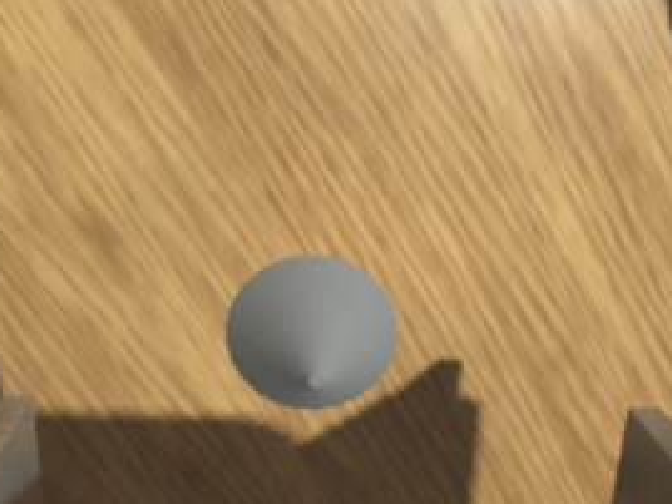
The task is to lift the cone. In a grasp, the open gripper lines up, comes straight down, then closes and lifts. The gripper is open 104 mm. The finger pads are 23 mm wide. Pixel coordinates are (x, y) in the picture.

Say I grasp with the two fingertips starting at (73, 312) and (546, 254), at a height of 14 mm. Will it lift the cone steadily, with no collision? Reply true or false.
false
